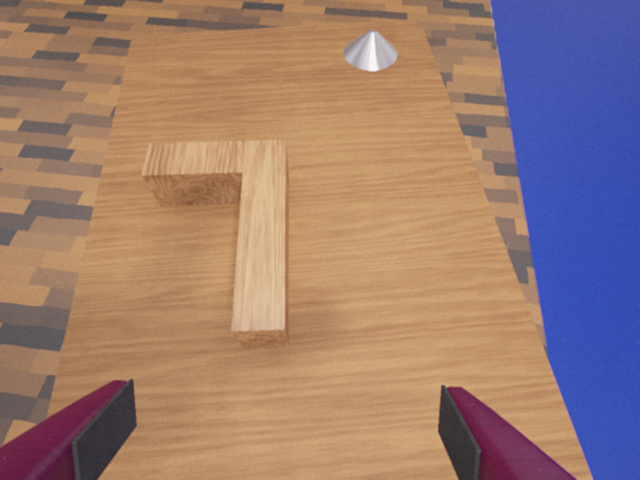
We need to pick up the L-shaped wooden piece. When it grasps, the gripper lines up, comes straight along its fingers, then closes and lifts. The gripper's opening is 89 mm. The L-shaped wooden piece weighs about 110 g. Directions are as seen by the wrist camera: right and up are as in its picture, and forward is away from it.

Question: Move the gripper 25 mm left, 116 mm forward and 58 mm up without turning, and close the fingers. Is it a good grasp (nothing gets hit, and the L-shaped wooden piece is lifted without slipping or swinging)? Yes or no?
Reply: Yes
